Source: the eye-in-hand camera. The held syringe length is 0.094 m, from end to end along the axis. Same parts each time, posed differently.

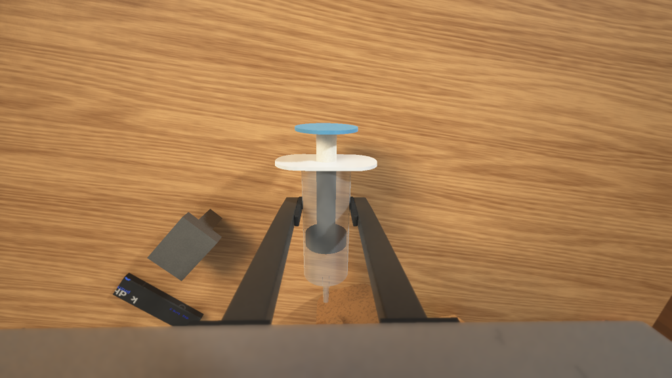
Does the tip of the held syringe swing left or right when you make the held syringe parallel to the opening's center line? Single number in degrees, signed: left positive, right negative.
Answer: -15.8
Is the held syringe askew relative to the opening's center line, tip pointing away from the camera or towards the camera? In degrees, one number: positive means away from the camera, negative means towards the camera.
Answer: 5.7
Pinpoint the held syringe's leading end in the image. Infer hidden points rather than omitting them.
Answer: (325, 301)

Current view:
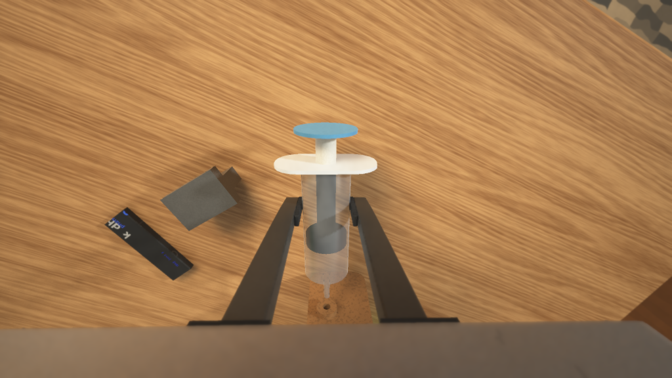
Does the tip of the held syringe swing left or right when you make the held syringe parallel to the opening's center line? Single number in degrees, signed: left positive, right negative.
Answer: 0.0
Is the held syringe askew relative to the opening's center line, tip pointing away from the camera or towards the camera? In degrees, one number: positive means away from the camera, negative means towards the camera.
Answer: 0.0
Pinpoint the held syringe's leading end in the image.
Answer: (326, 296)

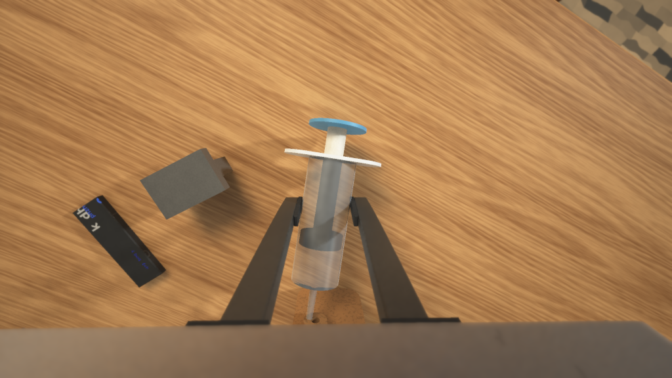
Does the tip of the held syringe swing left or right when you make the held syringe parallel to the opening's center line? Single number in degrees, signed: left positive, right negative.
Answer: -5.0
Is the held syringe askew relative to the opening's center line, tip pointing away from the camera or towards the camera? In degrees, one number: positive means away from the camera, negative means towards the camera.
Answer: -9.9
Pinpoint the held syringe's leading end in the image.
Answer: (309, 318)

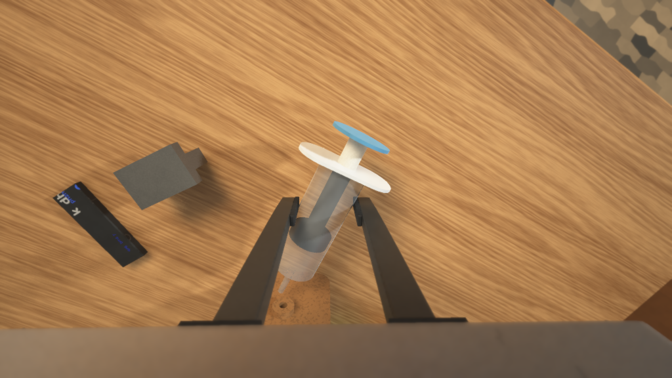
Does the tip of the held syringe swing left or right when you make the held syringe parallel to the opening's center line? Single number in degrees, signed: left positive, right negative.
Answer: -20.0
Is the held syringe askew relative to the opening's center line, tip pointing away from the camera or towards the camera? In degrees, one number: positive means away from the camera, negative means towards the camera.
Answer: 3.9
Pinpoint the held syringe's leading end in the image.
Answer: (280, 291)

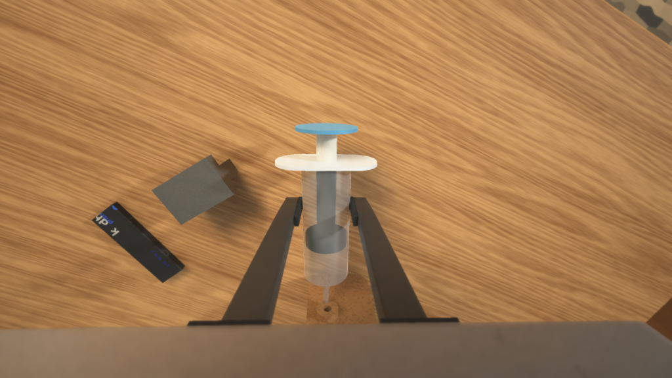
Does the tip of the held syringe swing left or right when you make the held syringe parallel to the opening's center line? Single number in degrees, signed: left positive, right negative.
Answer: 0.0
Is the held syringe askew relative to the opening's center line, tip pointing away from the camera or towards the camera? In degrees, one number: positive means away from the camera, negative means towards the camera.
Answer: 0.0
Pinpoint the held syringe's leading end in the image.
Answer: (325, 301)

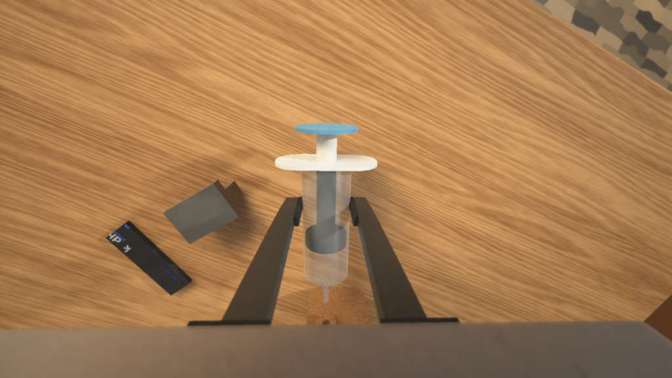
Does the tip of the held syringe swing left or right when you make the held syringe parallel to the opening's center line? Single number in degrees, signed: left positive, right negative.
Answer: -0.1
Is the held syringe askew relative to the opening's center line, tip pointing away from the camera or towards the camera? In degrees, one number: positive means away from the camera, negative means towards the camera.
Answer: -0.1
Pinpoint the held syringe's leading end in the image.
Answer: (325, 301)

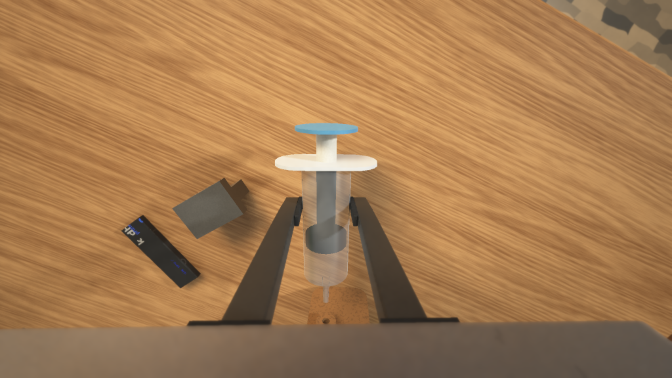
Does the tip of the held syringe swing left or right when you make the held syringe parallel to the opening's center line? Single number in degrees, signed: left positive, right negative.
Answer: 0.0
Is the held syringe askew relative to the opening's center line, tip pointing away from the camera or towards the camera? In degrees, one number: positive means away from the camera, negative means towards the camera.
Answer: 0.3
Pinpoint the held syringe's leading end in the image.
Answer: (325, 301)

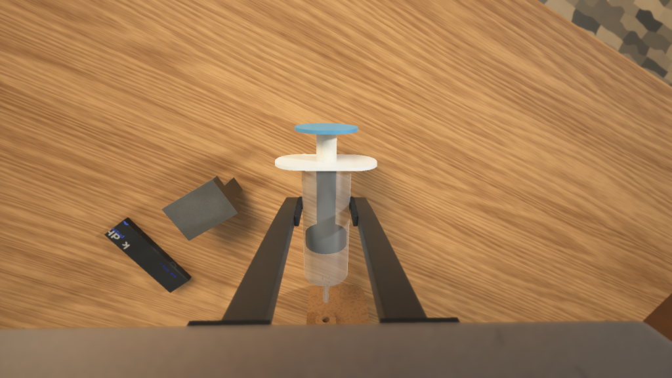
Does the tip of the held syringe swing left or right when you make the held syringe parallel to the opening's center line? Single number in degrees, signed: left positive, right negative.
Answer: 0.0
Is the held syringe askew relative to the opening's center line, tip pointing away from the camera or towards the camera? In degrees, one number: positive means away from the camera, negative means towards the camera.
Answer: 0.0
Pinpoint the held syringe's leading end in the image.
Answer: (325, 301)
